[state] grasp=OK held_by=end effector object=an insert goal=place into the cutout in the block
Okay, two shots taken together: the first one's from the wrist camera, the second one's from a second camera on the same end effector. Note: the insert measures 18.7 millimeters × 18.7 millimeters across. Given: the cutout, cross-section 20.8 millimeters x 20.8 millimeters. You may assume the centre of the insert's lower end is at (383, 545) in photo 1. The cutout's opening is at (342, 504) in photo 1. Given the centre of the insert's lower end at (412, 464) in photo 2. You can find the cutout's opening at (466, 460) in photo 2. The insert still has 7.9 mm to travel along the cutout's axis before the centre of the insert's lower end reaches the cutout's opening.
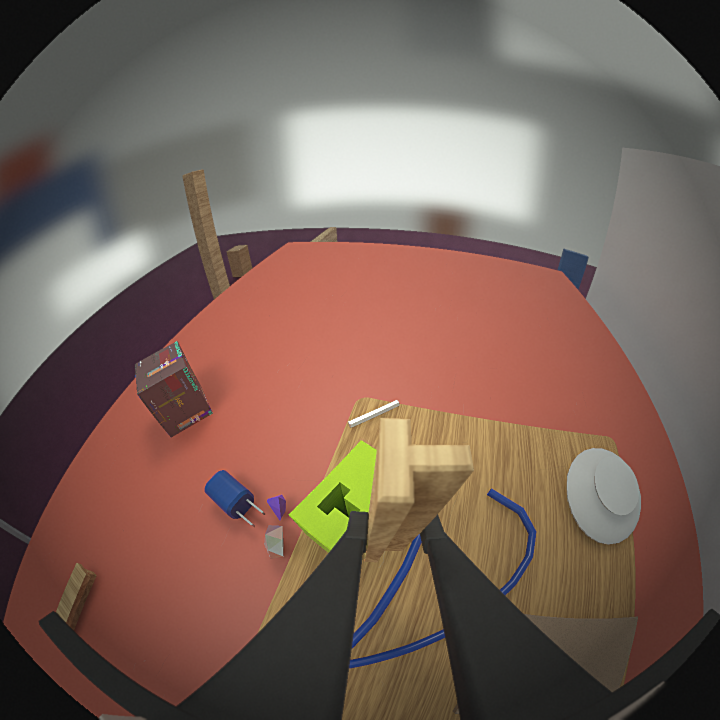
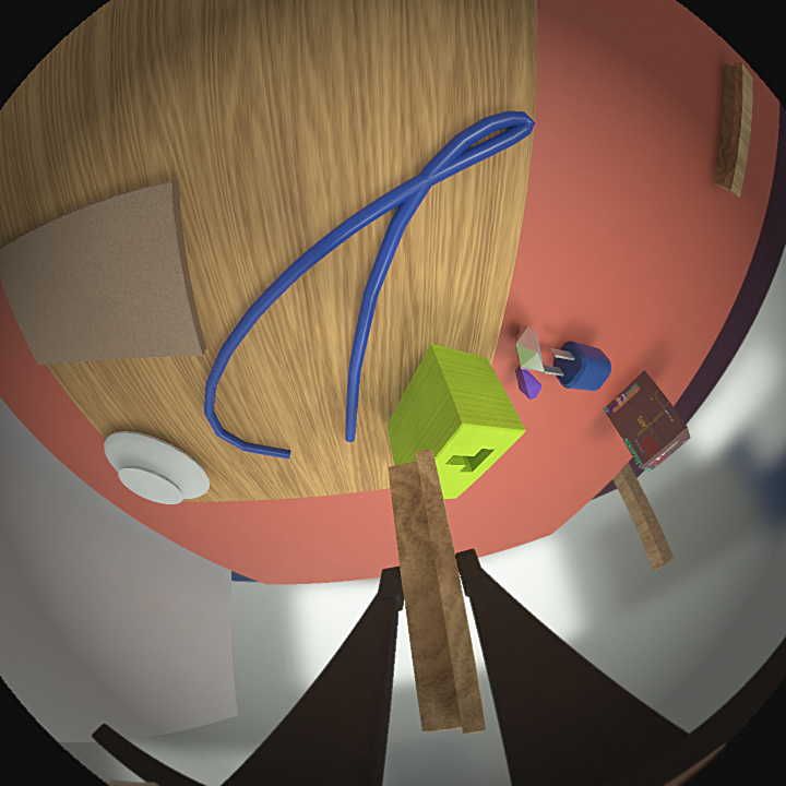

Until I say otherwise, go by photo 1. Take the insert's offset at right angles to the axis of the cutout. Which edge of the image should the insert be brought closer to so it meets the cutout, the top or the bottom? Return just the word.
top
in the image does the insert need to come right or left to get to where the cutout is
left
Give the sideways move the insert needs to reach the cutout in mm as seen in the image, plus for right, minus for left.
-22.4 mm
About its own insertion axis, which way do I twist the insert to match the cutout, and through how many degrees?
Clockwise, through 34 degrees.
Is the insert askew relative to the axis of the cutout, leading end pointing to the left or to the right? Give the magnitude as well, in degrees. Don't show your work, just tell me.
2° left
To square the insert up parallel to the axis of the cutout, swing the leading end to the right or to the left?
Right
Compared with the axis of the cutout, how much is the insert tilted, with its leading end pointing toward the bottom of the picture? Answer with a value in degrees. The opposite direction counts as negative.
-1
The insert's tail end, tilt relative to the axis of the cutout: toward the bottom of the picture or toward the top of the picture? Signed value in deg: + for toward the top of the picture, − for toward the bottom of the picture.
-1
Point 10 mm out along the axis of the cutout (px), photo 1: (340, 498)
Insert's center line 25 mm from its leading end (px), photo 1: (388, 536)
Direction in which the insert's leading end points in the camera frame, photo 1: [-0.01, 0.75, 0.67]
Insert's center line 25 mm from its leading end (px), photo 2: (421, 522)
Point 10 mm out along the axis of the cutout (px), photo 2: (472, 478)
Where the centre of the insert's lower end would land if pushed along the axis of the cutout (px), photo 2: (408, 448)
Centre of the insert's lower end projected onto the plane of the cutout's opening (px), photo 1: (383, 548)
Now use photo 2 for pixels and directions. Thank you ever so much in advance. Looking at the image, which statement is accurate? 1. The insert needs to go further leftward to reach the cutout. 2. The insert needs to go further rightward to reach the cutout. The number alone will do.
2
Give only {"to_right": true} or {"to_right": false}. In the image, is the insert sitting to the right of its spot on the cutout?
{"to_right": false}
